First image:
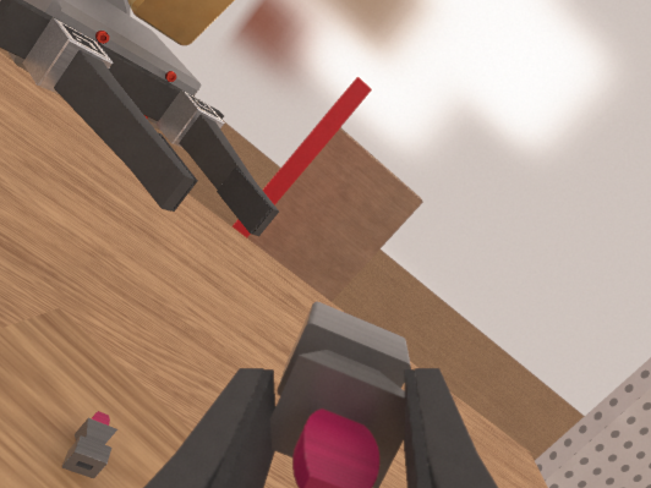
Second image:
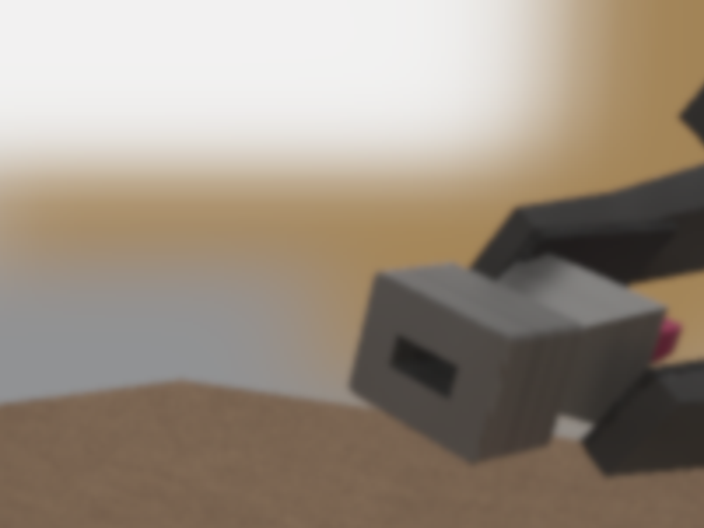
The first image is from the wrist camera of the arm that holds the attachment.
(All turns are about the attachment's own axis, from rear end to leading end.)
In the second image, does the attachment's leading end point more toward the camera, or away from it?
Toward

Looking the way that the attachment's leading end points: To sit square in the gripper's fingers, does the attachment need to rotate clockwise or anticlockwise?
Anticlockwise

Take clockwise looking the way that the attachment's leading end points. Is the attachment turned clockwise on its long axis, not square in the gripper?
Yes
